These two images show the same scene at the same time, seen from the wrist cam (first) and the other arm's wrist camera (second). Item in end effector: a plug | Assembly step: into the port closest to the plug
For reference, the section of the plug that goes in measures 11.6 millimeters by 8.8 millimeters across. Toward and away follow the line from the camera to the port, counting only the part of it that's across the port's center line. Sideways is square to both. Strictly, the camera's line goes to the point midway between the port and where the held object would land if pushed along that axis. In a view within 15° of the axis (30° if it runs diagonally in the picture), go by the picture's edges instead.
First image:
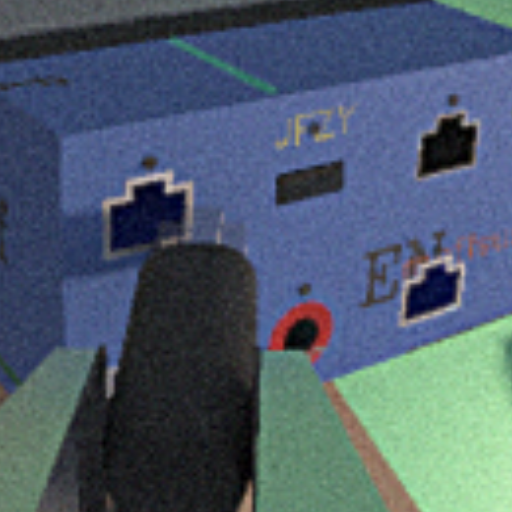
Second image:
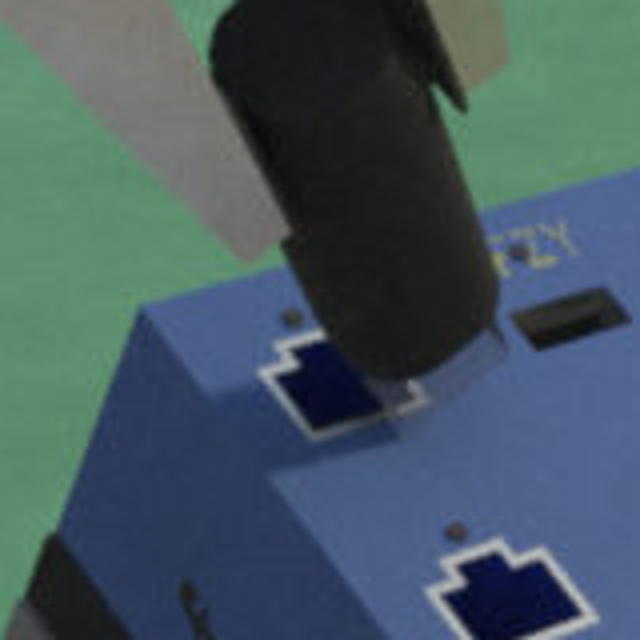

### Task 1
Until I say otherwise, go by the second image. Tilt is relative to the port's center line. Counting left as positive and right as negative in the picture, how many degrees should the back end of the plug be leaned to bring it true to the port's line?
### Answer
-20°

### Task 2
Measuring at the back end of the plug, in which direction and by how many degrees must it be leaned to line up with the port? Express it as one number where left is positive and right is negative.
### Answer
-20°

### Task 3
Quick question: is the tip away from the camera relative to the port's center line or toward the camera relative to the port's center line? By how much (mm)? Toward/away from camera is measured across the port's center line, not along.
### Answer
3.5 mm away

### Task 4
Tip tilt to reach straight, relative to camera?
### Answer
29° toward the camera.

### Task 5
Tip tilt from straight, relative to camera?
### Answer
29° away from the camera.
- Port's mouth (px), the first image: [148, 220]
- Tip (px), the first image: [204, 242]
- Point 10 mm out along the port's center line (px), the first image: [186, 249]
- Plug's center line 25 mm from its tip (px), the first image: [193, 331]
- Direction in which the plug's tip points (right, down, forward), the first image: [0.00, -0.30, 0.95]
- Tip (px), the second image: [438, 372]
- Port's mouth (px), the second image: [345, 387]
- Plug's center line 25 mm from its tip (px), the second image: [384, 243]
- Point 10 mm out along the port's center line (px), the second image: [379, 311]
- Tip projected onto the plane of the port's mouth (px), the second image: [426, 397]
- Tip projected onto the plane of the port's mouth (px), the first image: [191, 233]
